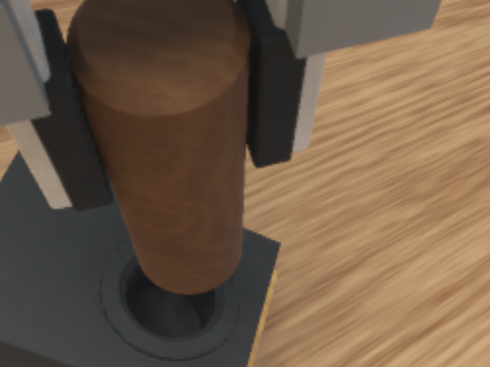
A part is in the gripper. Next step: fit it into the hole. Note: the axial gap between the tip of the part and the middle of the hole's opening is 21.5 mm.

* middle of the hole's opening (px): (172, 292)
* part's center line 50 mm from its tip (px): (166, 92)
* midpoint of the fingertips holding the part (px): (176, 154)
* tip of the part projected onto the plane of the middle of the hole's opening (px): (172, 292)
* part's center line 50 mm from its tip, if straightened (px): (258, 77)
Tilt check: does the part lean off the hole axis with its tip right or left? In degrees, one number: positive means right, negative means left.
+14
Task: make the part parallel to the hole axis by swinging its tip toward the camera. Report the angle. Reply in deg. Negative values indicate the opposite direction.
+11
